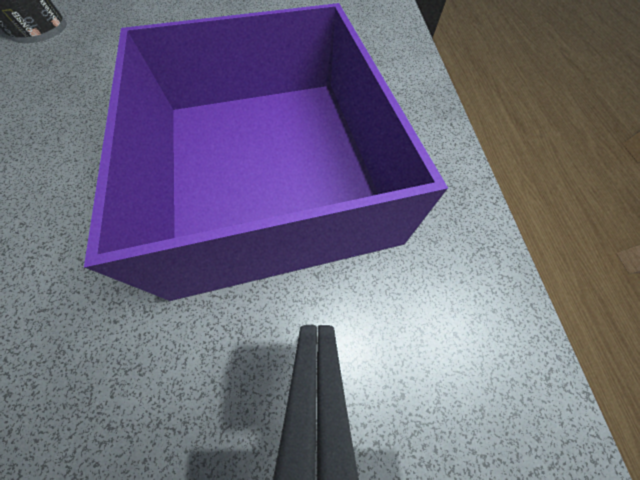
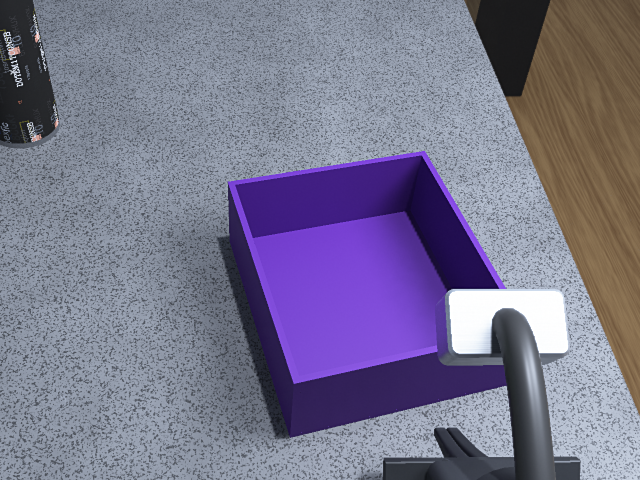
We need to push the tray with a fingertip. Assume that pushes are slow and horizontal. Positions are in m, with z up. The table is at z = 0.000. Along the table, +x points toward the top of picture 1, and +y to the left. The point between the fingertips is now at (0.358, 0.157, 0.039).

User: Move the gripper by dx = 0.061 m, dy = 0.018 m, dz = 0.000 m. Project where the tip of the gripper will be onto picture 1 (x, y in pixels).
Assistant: (281, 197)

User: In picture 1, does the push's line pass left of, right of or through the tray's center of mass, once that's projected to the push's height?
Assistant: Through it

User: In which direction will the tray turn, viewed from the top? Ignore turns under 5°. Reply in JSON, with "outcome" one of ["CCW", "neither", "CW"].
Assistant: {"outcome": "neither"}

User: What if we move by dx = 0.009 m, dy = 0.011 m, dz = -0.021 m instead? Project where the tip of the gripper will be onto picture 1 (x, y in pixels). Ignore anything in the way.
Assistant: (293, 314)

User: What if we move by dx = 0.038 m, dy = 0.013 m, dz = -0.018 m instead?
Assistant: (292, 255)

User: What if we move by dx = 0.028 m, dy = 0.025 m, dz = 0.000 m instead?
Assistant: (260, 261)

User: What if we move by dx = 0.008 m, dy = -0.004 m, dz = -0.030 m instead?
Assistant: (324, 318)

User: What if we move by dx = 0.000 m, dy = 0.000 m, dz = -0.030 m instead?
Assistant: (317, 335)

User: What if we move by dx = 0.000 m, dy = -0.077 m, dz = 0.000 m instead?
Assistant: (515, 329)

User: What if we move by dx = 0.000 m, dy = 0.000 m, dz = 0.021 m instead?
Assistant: (317, 321)

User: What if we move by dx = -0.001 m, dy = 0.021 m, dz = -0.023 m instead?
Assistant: (272, 337)
